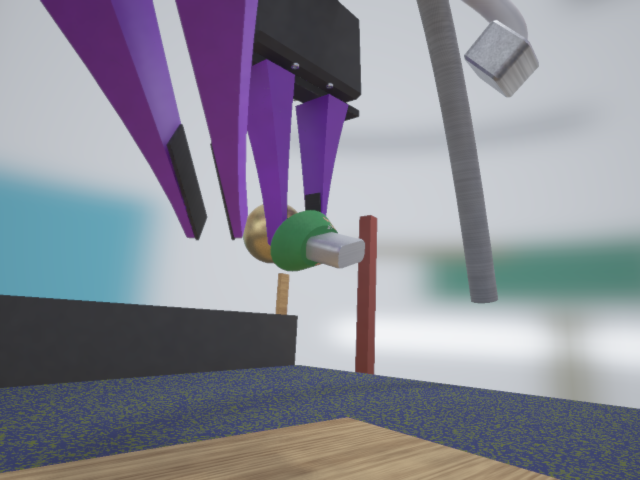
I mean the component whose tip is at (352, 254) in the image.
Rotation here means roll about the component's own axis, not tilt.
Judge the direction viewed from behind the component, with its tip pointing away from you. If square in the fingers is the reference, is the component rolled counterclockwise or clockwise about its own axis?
clockwise
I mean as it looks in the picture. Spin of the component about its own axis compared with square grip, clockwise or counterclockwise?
counterclockwise
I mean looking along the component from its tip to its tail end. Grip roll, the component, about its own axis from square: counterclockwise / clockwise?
counterclockwise
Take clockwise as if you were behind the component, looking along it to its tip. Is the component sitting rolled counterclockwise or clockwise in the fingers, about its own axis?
clockwise
